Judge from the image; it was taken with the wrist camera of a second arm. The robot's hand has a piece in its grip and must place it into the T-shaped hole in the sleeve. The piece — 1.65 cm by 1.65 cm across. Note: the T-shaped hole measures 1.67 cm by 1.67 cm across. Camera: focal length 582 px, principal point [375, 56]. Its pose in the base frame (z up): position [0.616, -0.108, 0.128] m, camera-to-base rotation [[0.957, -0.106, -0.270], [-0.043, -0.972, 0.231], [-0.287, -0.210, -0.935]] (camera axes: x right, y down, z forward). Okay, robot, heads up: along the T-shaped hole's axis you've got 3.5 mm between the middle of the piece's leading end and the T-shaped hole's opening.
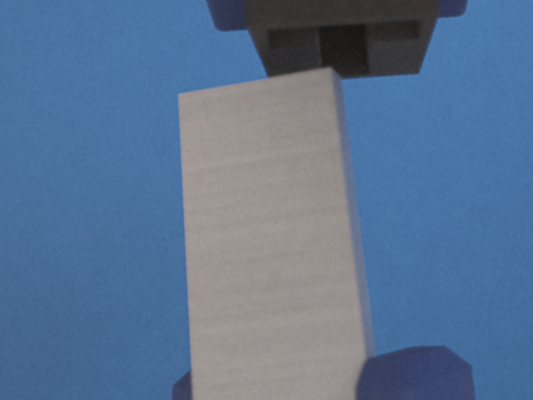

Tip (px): [278, 95]
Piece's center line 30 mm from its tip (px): [305, 377]
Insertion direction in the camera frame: [-0.09, -0.94, 0.34]
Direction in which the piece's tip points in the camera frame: [-0.14, -0.96, 0.26]
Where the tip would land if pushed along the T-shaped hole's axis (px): [277, 67]
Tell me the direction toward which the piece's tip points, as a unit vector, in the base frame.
[-0.10, 1.00, -0.01]
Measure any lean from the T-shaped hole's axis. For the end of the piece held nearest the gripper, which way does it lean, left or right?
right
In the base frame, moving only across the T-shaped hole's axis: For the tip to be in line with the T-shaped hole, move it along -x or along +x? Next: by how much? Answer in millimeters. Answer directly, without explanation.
+x, 8.7 mm
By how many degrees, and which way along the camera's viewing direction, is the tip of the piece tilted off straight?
4° toward the camera
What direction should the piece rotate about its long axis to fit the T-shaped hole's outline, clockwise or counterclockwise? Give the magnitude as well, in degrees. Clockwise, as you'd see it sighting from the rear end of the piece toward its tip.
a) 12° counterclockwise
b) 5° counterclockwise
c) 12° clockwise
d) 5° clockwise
c
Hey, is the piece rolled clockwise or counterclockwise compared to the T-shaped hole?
Counterclockwise
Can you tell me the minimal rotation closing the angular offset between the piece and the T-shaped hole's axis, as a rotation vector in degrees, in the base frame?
[-5, -1, -1]
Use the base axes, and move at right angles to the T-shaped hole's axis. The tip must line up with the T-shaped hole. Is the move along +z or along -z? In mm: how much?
+z, 0.4 mm
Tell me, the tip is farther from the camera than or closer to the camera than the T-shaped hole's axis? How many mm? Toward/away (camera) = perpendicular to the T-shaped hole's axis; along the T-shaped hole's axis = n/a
Farther, 3.6 mm
